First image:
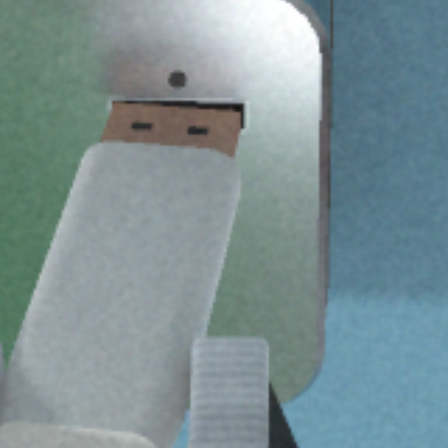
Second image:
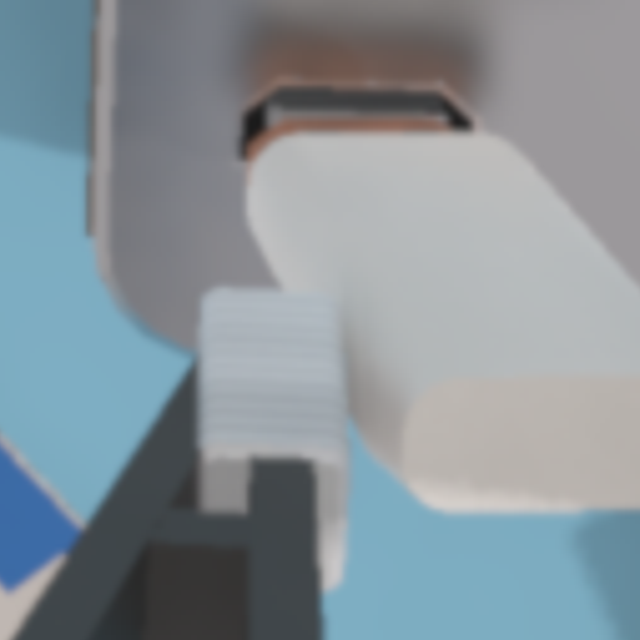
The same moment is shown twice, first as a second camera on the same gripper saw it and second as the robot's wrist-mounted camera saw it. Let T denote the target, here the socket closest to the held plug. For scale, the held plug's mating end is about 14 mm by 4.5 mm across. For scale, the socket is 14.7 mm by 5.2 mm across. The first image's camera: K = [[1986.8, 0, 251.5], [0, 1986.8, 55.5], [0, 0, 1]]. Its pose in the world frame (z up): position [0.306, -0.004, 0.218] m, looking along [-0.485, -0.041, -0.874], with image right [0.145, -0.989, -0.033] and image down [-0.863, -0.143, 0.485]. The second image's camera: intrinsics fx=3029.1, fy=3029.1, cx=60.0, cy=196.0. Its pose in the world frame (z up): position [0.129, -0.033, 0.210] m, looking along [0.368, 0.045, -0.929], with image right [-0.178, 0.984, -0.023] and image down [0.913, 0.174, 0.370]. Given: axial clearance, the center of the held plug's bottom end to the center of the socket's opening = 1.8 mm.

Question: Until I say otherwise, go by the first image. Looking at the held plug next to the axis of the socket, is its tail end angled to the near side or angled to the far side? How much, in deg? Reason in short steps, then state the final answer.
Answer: If it were straight, the held plug would be seen about 31° from end-on
It's seen about 38° from end-on
Its tail end leans 38 - 31 = 7° to the far side, so its tip points to the near side
Final answer: far side, 7°
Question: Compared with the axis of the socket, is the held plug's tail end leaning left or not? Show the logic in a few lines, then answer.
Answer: Tip at [177, 122]
30 mm back along its center line: [123, 302]
If it were straight, that would be at [157, 282]
The difference has a component of 31.5 px left
At about 10.32 px/mm, that's 31.5 / 10.32 = 3.1 mm
Its tail end leans asin(3.1 / 30) = 6° that way, so its tip points right
Final answer: yes
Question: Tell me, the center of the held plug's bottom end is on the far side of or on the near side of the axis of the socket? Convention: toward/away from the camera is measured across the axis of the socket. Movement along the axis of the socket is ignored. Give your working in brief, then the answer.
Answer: The first image: tip at [177, 122], socket at [178, 121]
The second image: tip at [358, 151], socket at [357, 126]
Let g be the gap along the axis, d the offset away from the first image's camera, and s the offset to the right in the first image
s ≈ -0.1 mm
In the first image it looks 0.1 mm out along the axis: 0.52 g + 0.86 d = 0.1
In the second image it looks 1.6 mm out along the axis: 0.36 g - 0.87 d - 0.34 s = 1.6
Solving: g = 1.9 mm, d = -1.0 mm
Final answer: near side
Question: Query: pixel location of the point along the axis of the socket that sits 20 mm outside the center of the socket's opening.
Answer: [166, 222]
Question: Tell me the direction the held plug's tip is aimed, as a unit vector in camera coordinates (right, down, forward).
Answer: [0.15, -0.56, 0.82]
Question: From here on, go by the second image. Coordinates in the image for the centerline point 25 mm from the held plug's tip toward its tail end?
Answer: [443, 275]
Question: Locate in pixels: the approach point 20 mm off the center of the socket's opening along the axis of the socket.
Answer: [381, 248]
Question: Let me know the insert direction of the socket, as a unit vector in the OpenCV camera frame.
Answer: [0.02, -0.37, 0.93]
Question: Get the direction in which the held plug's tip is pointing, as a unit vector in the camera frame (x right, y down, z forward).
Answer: [-0.09, -0.29, 0.95]
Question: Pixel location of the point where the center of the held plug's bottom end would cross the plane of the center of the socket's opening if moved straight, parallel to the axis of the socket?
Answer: [356, 141]
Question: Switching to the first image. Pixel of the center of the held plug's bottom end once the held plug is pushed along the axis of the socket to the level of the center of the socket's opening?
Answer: [178, 113]
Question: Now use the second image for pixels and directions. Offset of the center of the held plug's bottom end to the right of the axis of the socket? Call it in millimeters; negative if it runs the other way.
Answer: -0.3
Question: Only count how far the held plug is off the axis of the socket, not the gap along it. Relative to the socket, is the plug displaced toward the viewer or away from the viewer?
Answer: Away from the viewer
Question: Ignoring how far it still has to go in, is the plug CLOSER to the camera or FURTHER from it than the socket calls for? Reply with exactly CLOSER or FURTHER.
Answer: FURTHER
